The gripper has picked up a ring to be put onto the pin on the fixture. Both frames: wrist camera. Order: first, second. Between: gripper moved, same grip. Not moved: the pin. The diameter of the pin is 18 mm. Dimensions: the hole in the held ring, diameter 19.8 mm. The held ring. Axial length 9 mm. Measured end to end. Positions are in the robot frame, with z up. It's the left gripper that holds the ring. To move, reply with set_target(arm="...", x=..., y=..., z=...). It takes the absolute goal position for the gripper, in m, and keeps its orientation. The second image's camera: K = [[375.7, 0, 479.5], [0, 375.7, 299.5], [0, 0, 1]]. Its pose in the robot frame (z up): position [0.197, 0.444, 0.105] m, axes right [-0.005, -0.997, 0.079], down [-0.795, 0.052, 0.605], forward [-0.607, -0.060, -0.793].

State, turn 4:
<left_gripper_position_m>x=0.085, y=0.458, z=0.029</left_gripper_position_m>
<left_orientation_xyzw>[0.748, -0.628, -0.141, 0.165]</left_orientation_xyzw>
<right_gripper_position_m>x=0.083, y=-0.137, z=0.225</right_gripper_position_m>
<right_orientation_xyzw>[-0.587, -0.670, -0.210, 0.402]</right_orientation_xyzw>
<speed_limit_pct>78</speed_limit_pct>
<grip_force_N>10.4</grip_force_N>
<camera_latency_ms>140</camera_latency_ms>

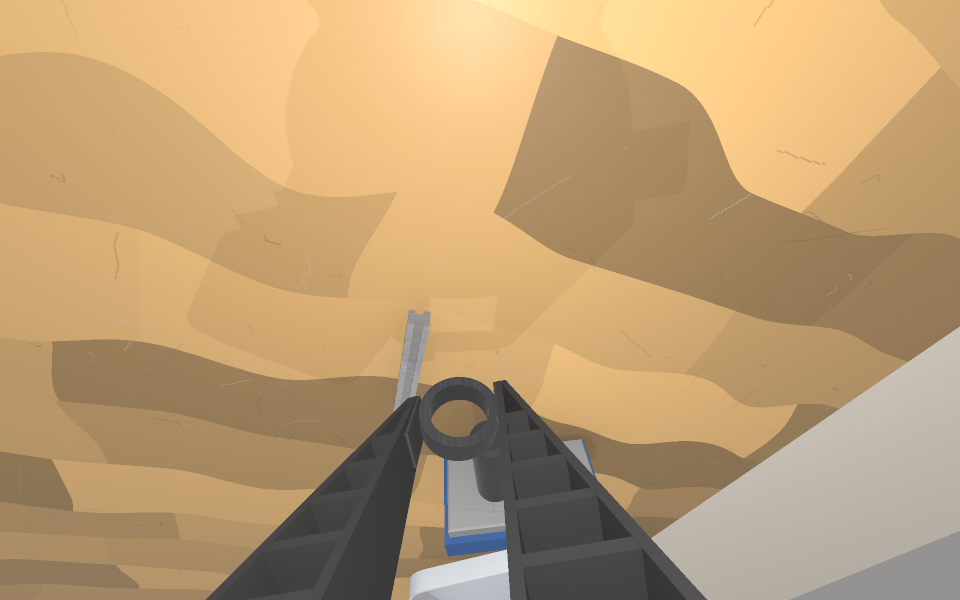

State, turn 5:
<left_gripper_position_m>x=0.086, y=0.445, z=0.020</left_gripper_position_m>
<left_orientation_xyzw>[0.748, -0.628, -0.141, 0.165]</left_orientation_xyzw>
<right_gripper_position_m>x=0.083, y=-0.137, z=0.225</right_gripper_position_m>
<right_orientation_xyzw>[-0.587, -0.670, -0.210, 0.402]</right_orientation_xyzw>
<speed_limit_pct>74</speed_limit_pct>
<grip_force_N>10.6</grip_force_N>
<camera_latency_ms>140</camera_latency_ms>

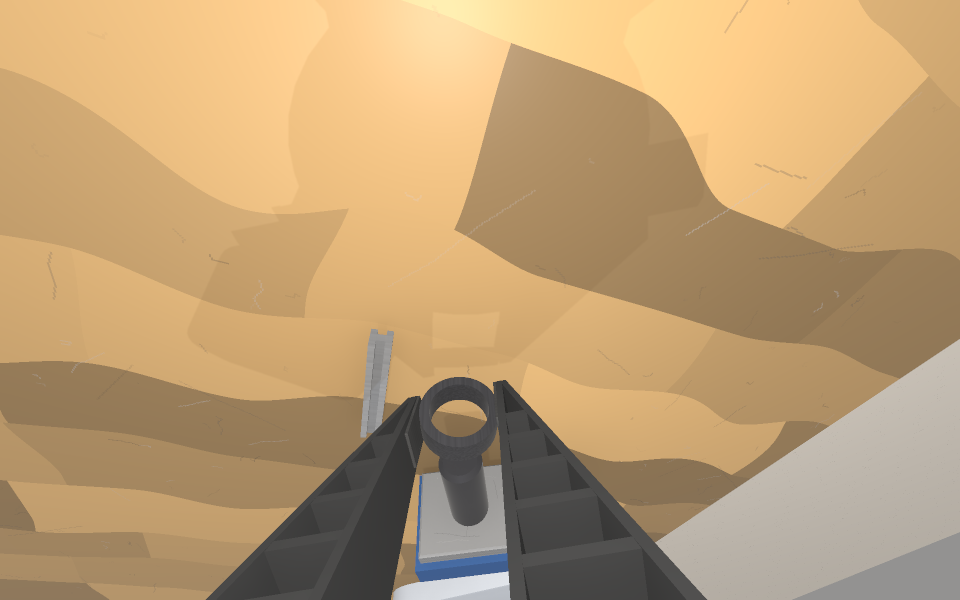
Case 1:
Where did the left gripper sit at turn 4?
x=0.085, y=0.458, z=0.029

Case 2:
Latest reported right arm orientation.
[-0.587, -0.670, -0.210, 0.402]
